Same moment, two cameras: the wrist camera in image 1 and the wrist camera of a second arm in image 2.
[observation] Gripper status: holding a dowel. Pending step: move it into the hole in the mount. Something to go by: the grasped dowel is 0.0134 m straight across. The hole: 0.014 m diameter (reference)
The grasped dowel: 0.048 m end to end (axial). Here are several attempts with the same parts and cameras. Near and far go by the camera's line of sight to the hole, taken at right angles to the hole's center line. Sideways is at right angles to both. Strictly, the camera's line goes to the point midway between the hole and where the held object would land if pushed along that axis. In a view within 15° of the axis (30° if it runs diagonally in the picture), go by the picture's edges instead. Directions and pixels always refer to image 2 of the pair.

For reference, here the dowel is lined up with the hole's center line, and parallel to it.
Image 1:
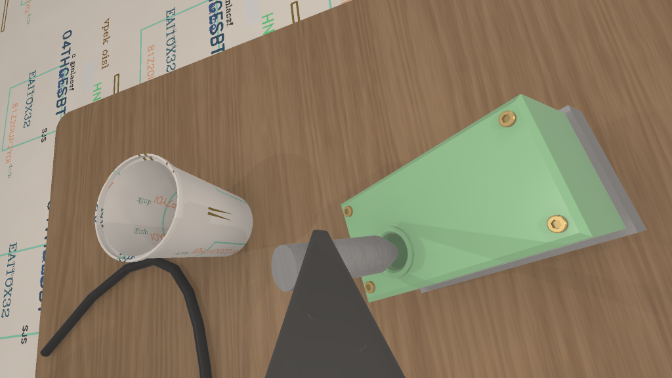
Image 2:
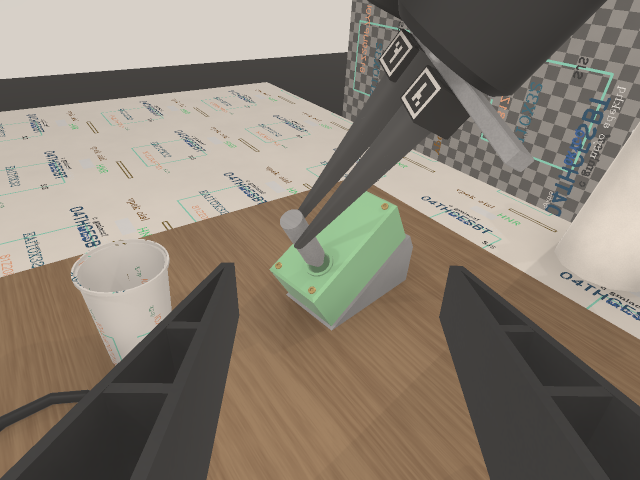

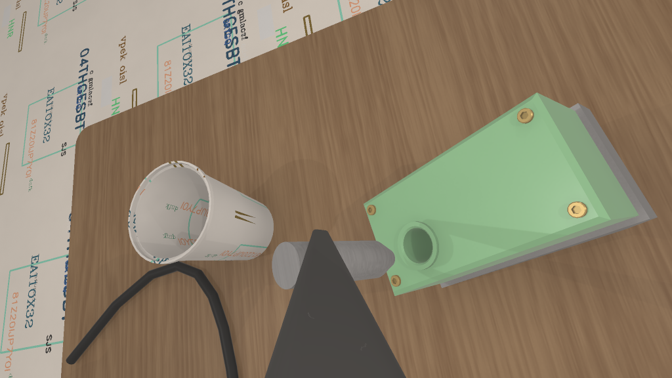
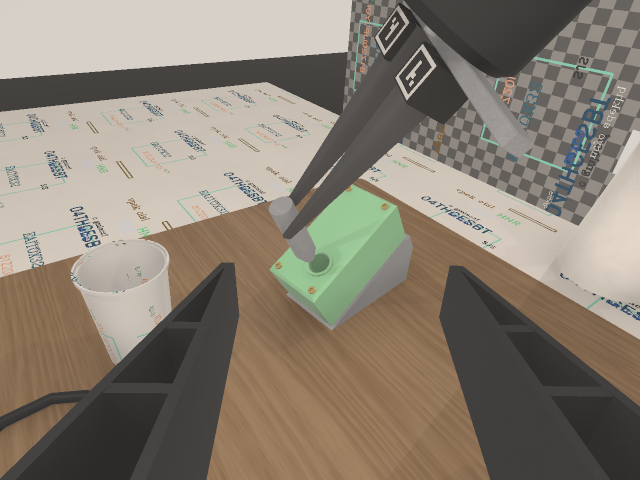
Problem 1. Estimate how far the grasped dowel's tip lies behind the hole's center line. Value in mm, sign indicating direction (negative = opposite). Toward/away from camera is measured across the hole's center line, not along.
-3.4
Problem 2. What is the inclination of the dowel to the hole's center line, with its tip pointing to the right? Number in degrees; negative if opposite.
-3
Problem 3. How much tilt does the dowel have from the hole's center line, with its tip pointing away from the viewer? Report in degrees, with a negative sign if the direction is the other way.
-4
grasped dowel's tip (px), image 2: [309, 257]
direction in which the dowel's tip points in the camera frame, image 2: [0.30, 0.61, 0.74]

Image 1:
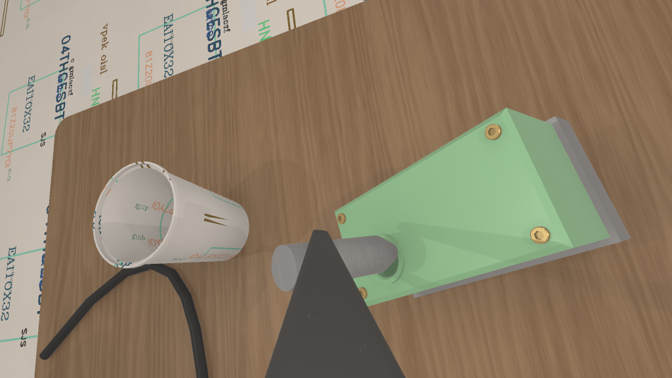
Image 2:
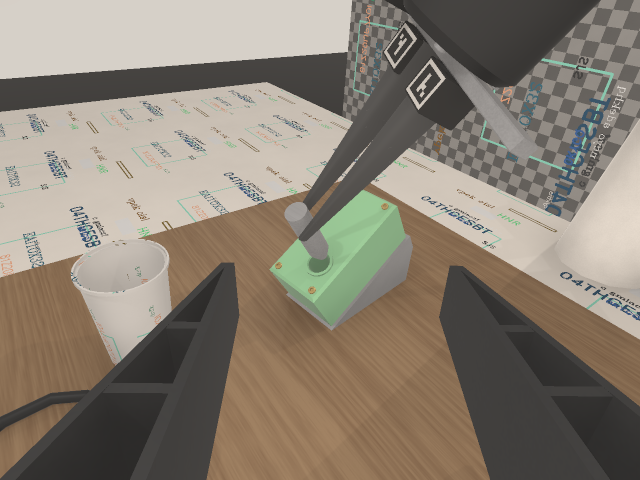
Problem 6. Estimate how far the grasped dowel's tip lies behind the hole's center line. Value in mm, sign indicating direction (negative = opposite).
3.0
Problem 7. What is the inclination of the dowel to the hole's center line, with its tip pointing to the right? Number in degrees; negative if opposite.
0
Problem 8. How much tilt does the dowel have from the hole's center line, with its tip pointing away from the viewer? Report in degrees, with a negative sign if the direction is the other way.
0
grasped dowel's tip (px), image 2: [322, 255]
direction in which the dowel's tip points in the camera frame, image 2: [0.31, 0.54, 0.78]

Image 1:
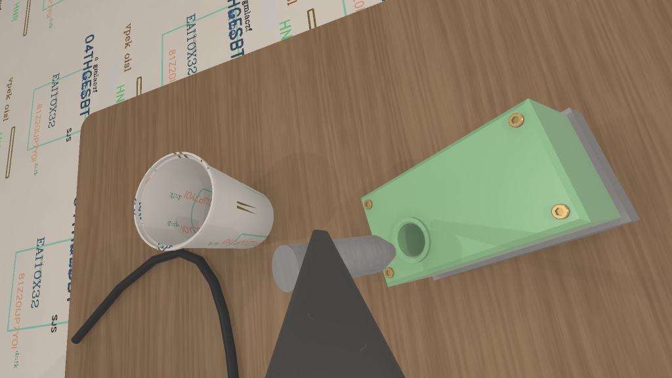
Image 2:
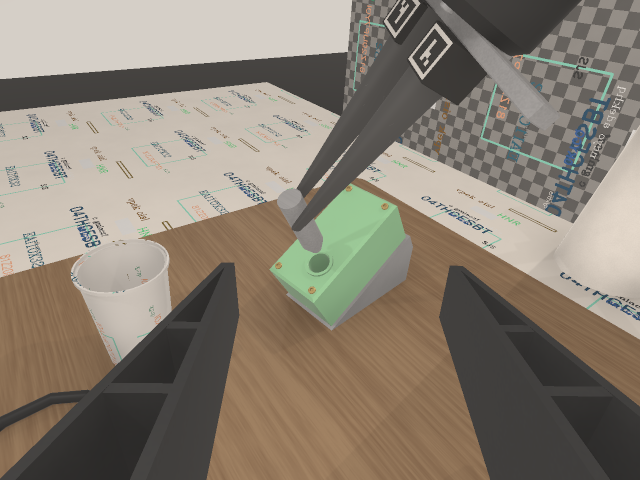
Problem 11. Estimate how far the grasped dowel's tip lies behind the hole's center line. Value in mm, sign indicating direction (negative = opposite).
-2.8
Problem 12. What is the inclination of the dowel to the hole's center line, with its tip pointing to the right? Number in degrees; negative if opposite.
-2
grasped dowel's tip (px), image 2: [316, 248]
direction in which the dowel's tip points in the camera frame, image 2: [0.28, 0.55, 0.78]

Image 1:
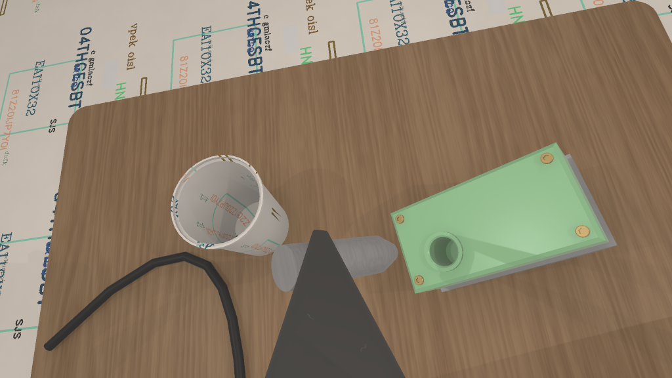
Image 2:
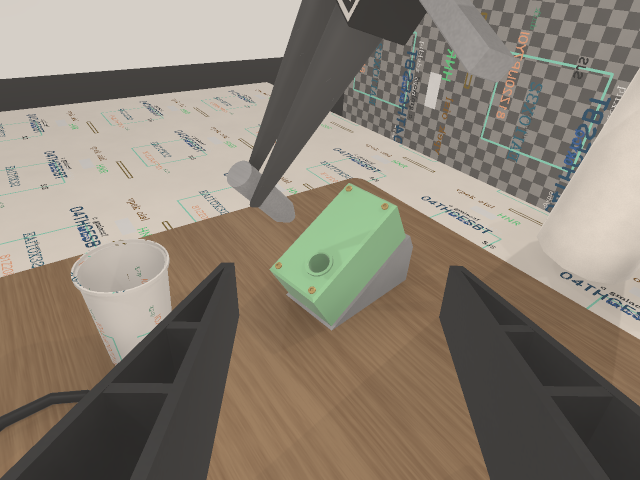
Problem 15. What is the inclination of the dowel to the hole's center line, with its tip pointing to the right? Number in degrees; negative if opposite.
11
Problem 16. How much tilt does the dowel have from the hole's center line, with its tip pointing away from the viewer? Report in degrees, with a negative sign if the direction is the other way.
6
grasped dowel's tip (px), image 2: [289, 216]
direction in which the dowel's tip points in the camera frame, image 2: [0.42, 0.36, 0.83]
